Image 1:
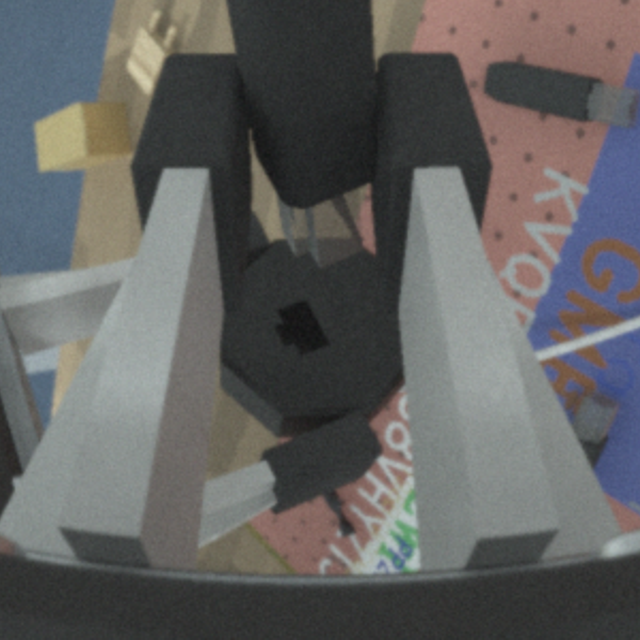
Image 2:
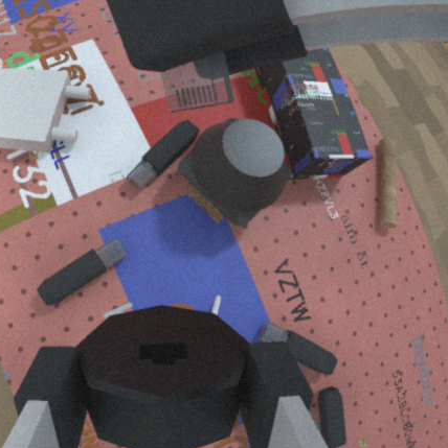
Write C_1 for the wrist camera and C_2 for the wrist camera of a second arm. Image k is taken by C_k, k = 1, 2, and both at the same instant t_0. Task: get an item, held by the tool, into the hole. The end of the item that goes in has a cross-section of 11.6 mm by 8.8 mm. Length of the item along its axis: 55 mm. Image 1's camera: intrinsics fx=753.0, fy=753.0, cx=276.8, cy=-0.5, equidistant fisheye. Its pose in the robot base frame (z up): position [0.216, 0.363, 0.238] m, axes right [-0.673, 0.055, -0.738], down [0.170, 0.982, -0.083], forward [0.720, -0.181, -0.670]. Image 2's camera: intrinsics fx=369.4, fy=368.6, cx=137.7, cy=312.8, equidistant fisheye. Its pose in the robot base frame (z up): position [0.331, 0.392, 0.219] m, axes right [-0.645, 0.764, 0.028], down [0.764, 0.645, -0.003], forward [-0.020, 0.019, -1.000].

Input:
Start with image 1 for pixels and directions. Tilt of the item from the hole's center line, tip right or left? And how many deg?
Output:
Right, 11 degrees
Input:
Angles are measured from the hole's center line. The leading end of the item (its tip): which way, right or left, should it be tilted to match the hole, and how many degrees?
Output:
Left, 11°
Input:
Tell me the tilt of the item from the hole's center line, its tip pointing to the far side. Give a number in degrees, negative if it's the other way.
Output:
-5
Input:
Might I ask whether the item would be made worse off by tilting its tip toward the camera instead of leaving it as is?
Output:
Yes
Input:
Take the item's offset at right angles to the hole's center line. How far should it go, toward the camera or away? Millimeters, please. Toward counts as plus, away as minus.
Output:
-10.1 mm
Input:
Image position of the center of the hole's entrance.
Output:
(303, 327)
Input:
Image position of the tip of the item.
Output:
(324, 232)
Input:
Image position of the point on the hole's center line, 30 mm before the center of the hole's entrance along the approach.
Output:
(317, 260)
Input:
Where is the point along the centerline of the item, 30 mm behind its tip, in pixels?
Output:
(305, 75)
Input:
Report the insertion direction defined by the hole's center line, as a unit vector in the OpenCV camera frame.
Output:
[-0.06, 0.75, 0.65]
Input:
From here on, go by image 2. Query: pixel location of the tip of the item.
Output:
(200, 106)
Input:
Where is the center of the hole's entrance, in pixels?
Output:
(163, 351)
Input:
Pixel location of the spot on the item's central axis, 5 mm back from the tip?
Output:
(195, 81)
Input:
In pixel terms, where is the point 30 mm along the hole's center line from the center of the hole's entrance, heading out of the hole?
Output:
(160, 232)
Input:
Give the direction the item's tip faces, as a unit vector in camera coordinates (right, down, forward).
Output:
[0.23, 0.82, 0.53]
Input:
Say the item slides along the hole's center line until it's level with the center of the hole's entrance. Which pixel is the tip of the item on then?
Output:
(198, 364)
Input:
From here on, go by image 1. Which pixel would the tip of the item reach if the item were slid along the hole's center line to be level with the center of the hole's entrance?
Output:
(294, 369)
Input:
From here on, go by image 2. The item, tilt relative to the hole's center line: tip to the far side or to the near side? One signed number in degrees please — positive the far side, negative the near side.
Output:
7
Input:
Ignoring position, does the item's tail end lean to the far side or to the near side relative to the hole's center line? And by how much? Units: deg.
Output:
Near side, 7 degrees
